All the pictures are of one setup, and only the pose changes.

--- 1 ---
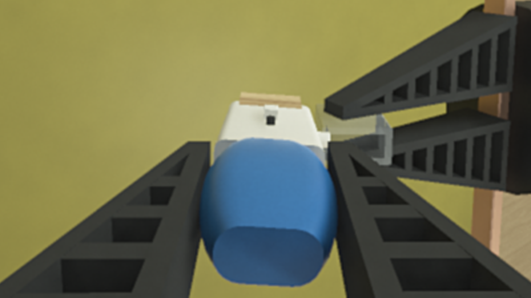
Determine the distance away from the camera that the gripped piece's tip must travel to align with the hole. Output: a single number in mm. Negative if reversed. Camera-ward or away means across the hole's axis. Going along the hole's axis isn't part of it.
21.1
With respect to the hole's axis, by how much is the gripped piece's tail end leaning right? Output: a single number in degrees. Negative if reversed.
0
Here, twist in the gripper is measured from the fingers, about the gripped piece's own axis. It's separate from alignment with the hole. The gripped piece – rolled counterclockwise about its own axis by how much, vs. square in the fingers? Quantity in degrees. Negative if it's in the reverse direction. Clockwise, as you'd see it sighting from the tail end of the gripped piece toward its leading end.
-4
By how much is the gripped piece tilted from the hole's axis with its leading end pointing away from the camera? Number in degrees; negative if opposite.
0
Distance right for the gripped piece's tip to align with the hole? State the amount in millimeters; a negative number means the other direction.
21.3
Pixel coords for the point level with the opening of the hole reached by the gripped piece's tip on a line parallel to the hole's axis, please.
(269, 96)

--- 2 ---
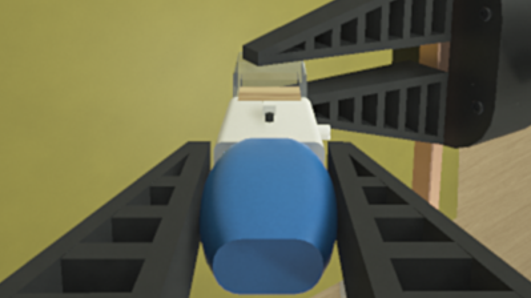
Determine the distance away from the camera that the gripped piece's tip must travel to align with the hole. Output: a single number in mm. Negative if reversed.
0.0
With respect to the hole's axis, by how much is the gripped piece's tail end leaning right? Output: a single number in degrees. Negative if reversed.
0
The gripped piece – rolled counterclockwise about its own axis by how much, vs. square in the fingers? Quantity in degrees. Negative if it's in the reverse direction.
0
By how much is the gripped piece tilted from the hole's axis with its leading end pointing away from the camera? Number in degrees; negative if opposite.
0
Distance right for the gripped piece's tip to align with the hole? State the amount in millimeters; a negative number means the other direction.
0.0
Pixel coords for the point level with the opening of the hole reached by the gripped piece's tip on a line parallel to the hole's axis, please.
(269, 92)

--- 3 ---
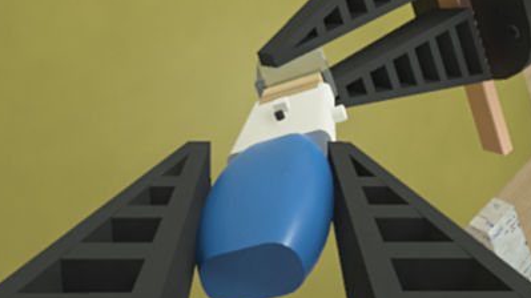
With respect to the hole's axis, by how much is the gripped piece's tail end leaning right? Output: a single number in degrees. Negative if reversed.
-8
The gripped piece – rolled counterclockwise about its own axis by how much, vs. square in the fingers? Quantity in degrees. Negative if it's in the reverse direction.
21
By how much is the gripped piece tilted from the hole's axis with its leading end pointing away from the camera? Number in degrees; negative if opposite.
-2
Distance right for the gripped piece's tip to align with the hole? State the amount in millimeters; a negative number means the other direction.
0.1
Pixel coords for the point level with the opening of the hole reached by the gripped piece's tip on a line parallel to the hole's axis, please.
(295, 89)

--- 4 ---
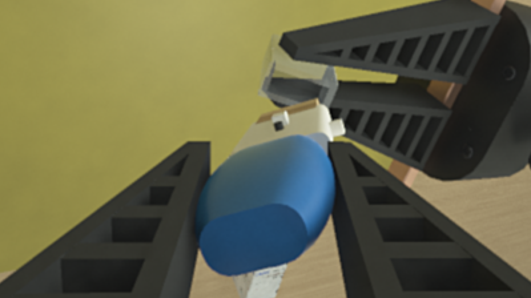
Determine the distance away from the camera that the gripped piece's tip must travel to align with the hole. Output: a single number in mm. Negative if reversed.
-4.2
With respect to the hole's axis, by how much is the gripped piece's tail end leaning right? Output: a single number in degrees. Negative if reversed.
-5
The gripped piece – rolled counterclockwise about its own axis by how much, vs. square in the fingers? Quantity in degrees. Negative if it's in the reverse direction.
17
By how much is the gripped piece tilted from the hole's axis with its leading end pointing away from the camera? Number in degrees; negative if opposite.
15
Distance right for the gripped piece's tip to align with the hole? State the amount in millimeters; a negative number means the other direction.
1.6
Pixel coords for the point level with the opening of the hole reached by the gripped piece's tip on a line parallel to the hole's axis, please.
(292, 102)

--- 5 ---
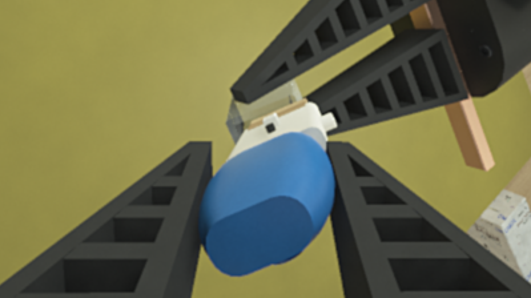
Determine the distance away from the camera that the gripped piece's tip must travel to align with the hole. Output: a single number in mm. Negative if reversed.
2.7
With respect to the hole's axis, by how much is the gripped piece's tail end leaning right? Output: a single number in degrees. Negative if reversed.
-4
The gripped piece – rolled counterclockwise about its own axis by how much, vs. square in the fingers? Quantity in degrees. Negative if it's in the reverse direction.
25
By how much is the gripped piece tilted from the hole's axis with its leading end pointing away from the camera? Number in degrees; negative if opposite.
9
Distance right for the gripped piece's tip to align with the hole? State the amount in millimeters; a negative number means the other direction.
-4.7
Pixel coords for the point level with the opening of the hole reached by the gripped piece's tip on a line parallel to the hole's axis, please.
(283, 116)

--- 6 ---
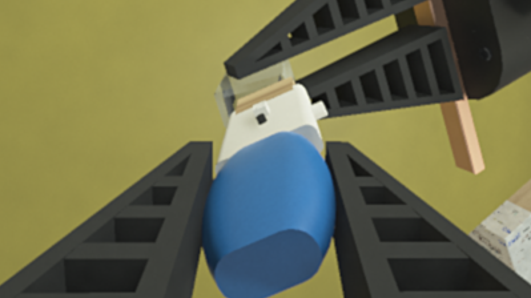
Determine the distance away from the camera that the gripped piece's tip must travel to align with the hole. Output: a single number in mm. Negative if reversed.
4.4
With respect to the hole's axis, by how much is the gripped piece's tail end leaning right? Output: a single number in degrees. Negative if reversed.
3
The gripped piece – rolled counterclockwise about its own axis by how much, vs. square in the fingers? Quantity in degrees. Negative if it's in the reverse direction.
25
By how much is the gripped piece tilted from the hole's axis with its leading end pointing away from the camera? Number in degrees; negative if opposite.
2
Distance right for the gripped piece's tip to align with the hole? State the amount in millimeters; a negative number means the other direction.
-4.0
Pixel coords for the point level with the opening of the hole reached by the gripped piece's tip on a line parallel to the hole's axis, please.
(271, 91)

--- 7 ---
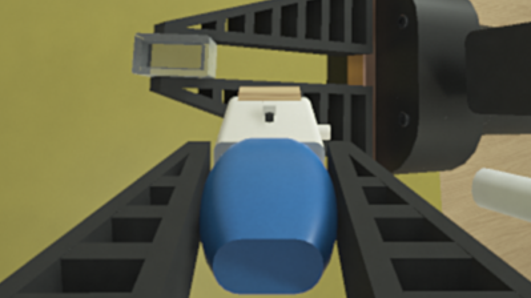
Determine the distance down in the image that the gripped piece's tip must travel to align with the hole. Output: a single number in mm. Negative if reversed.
-11.9
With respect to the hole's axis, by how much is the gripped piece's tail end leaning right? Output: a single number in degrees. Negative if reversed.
-1
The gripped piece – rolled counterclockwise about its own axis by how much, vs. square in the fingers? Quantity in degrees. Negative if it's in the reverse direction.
0
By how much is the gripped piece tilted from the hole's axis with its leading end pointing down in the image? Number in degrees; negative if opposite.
-19
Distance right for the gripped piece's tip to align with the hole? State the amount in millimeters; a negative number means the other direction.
-27.5
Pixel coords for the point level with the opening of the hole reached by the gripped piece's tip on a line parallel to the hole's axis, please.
(269, 97)

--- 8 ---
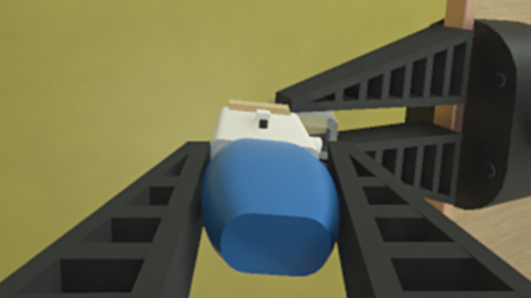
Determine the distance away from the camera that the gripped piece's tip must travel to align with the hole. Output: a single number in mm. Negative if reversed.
11.8
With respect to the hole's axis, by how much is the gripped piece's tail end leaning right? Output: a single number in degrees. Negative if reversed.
3
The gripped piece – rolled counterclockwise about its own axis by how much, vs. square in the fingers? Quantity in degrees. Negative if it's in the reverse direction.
-6
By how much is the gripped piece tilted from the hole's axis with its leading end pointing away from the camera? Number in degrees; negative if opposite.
0
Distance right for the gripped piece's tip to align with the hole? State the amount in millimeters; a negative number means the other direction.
12.1
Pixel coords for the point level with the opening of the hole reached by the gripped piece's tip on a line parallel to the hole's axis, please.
(257, 103)
